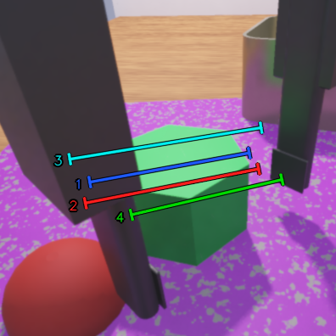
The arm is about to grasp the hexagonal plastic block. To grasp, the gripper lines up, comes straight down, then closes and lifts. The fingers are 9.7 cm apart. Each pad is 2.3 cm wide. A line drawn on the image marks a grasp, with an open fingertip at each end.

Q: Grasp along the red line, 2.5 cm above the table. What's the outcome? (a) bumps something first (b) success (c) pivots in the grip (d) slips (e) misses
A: b
